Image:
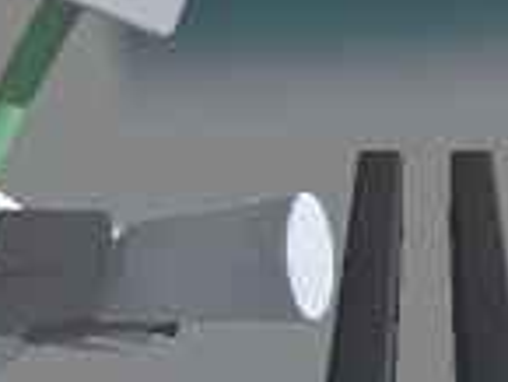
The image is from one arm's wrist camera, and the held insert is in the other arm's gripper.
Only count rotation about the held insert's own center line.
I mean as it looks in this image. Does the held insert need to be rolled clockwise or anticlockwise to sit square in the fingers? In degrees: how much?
Clockwise, 17 deg

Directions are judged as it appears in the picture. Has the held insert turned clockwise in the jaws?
No

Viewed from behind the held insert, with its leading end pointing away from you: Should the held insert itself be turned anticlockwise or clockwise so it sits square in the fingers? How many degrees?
Anticlockwise, 17 deg

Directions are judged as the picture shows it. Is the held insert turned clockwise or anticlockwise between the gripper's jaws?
Anticlockwise
